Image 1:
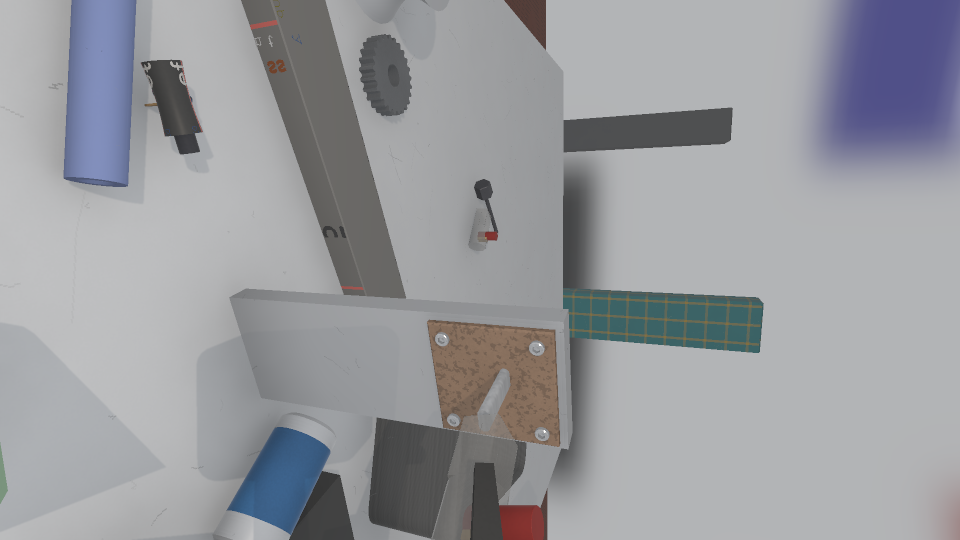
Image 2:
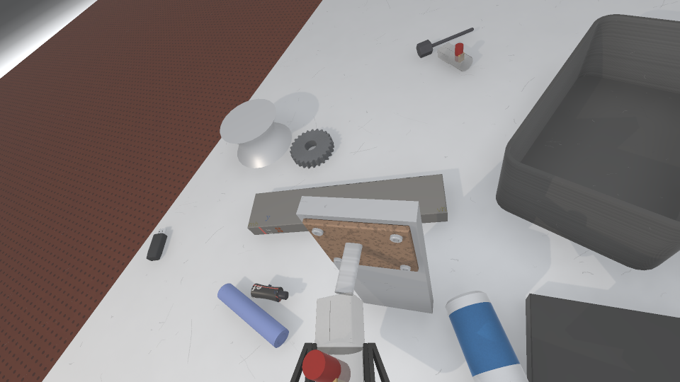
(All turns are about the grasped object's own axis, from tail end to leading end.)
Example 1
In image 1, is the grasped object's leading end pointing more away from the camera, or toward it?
Away

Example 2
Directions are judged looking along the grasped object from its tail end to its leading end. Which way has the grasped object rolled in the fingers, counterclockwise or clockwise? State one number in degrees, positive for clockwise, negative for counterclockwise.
-28

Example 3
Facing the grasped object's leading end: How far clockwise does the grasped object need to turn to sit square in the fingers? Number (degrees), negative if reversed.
-28

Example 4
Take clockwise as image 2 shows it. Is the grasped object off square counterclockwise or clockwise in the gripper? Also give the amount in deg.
28 deg counterclockwise
